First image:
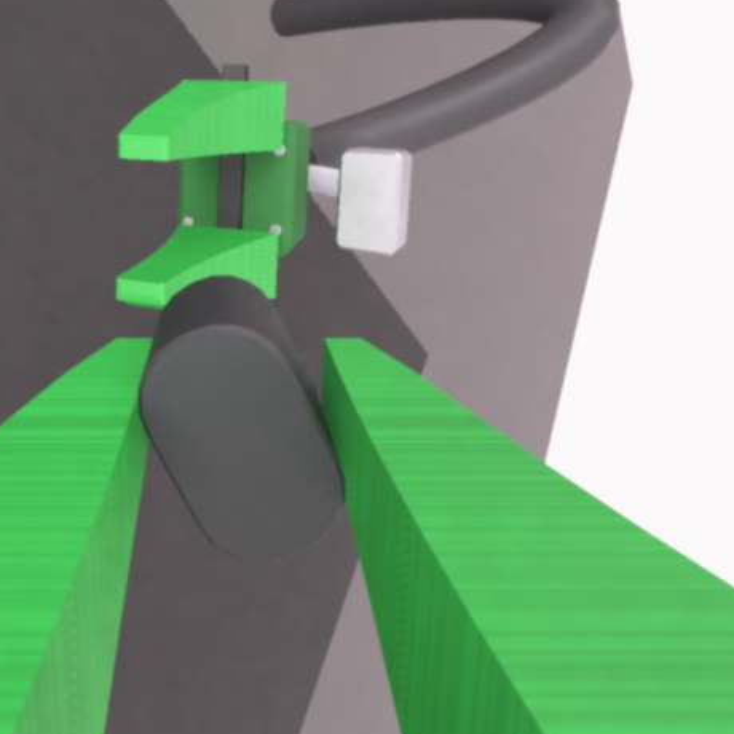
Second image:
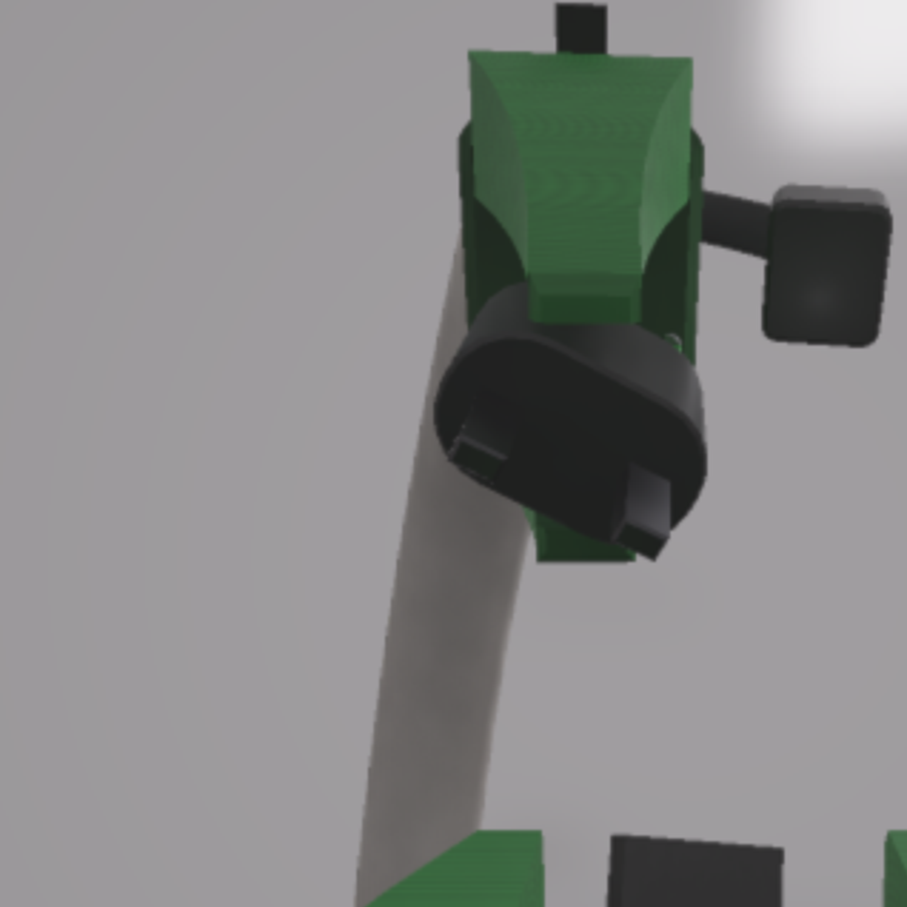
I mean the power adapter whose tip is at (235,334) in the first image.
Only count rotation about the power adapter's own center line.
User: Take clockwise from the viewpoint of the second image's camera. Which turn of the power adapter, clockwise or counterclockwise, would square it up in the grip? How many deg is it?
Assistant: counterclockwise, 27 degrees

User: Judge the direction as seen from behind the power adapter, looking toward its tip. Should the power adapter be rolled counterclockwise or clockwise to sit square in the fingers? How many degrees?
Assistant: clockwise, 27 degrees

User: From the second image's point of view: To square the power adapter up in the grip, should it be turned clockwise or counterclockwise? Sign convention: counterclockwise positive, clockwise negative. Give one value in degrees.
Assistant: 27
